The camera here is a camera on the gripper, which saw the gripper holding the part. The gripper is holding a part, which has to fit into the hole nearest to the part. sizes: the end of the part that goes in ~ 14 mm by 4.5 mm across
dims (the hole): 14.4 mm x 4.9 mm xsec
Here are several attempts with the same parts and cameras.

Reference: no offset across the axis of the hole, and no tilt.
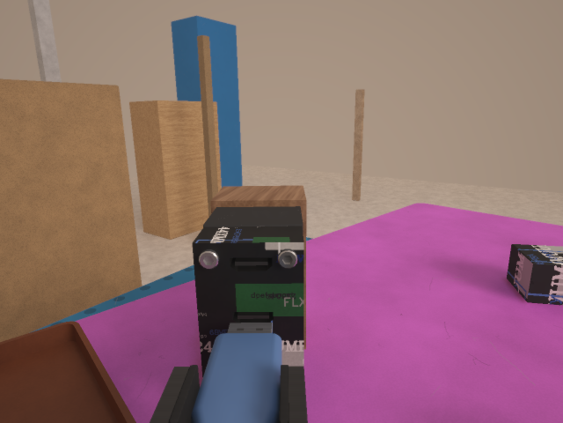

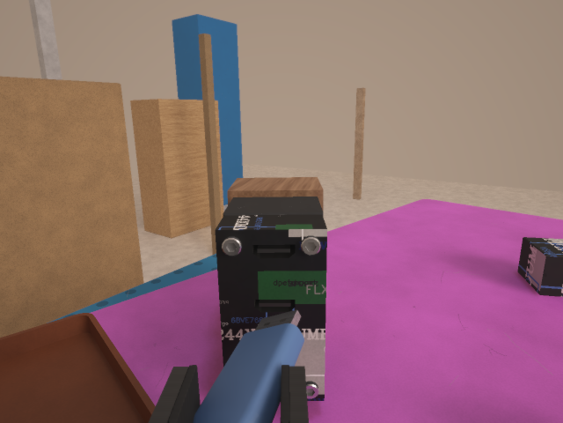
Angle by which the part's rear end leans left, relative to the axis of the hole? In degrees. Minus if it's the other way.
18
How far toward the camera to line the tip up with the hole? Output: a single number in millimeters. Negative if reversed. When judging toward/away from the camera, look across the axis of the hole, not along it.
0
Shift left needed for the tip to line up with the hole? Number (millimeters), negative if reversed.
3

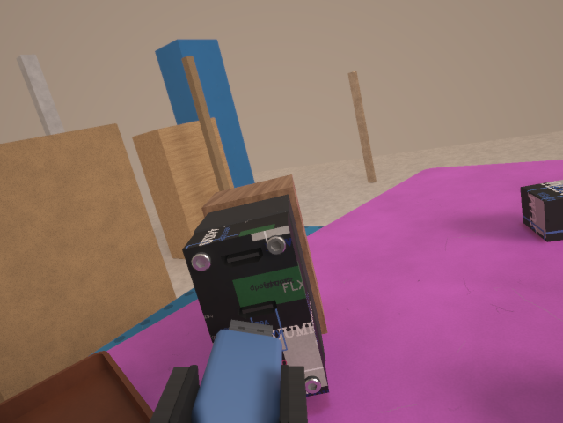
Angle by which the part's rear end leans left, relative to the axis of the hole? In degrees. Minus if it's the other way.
0
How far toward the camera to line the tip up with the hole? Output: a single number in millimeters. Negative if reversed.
2
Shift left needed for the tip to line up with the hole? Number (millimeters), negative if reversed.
-1

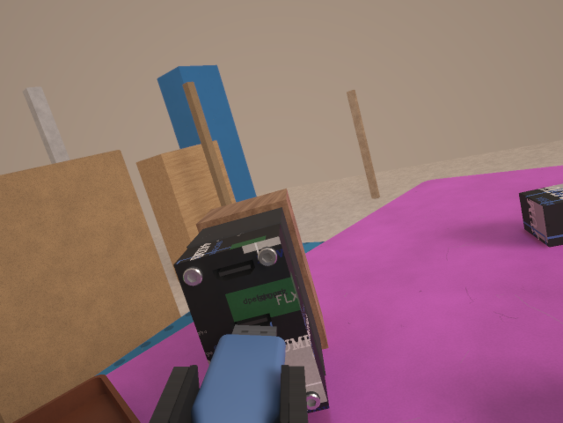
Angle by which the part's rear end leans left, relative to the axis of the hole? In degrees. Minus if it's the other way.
2
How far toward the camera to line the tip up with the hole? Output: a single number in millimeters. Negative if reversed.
-1
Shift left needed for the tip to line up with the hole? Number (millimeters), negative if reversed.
2

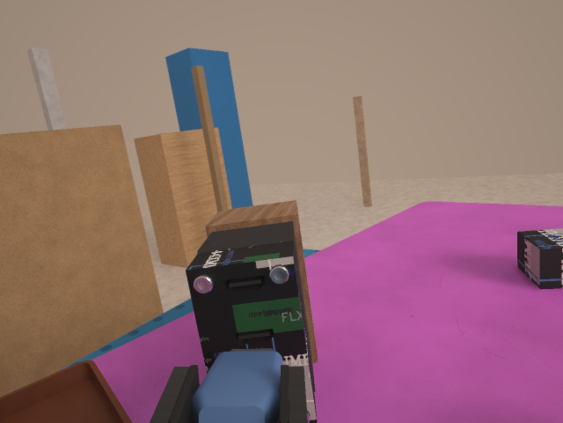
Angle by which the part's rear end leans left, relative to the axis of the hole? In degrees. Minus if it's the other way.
3
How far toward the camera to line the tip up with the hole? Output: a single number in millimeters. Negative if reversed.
2
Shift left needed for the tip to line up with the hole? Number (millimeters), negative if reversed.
1

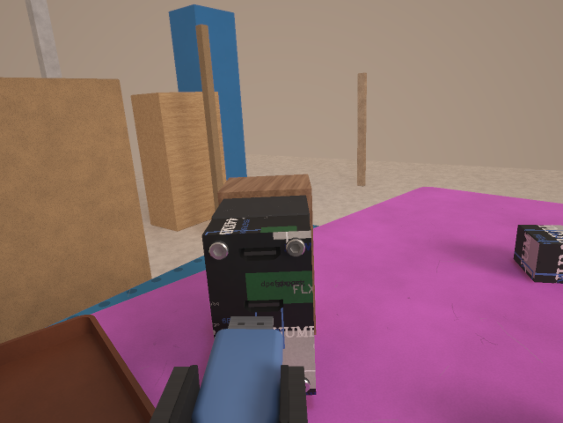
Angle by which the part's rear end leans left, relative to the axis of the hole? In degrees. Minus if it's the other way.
0
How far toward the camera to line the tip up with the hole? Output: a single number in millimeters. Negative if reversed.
0
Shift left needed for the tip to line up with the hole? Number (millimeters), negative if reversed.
-3
